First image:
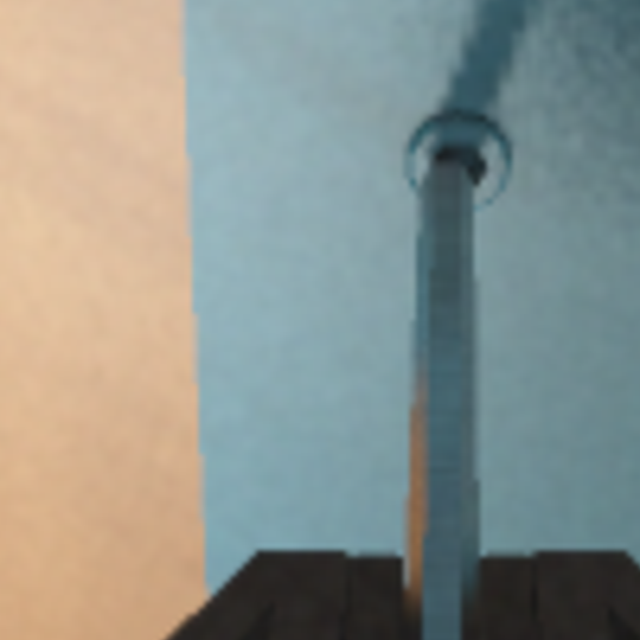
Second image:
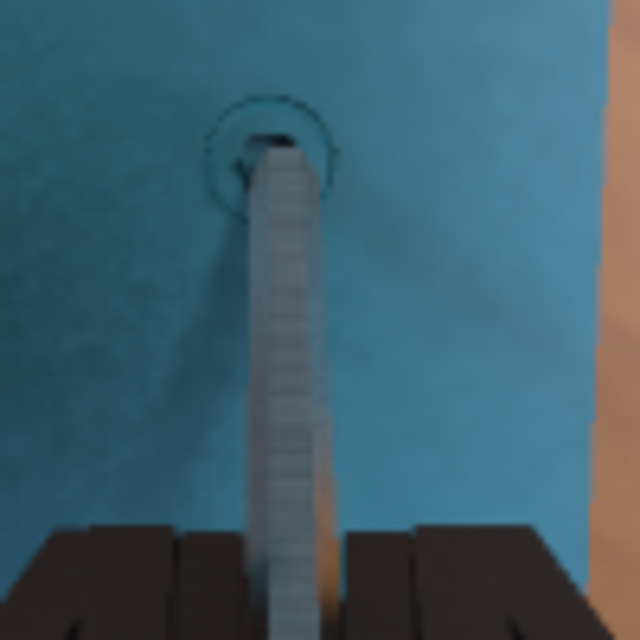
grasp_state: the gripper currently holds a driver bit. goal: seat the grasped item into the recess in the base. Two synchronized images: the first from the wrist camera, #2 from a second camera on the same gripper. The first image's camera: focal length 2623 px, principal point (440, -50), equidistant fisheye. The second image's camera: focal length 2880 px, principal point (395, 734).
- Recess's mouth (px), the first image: (458, 167)
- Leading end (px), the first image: (446, 182)
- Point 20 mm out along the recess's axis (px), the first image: (460, 312)
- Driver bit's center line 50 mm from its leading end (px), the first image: (442, 591)
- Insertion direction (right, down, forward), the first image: [0.00, -0.33, 0.95]
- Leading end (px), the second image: (284, 175)
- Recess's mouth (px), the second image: (270, 166)
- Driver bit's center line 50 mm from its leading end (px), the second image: (292, 599)
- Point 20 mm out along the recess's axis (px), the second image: (267, 277)
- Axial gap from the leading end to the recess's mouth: 2.1 mm
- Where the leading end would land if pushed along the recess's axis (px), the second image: (284, 165)
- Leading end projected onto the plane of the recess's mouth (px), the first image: (446, 168)

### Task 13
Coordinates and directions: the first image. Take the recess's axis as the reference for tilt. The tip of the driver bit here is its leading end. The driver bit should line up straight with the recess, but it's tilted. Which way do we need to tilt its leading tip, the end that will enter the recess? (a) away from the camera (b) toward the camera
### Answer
b

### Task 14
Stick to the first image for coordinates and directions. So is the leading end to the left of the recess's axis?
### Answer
Yes

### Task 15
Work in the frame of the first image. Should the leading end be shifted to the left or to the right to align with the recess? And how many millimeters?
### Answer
Right, 0.7 mm

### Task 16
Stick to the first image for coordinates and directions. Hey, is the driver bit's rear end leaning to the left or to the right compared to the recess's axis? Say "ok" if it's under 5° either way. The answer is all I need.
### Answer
ok
